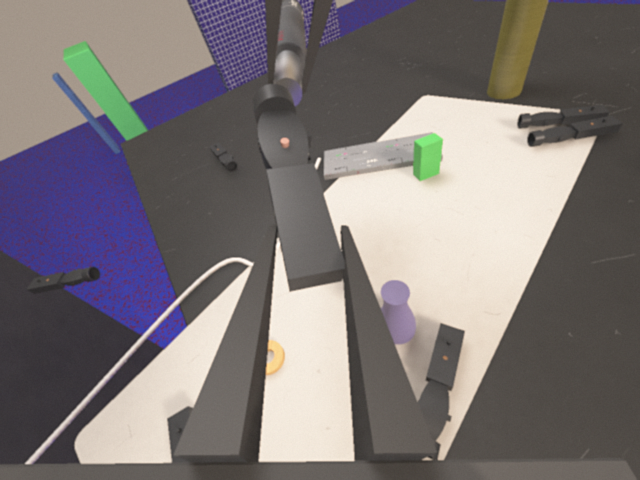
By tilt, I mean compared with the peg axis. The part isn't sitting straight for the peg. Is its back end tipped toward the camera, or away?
Away
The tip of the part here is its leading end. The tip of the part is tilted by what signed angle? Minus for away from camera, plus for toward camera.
+10°
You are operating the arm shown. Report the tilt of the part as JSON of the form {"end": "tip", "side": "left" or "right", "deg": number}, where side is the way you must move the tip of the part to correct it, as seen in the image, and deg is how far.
{"end": "tip", "side": "right", "deg": 12}
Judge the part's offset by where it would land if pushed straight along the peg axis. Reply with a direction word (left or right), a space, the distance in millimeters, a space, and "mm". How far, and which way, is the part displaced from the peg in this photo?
left 7 mm
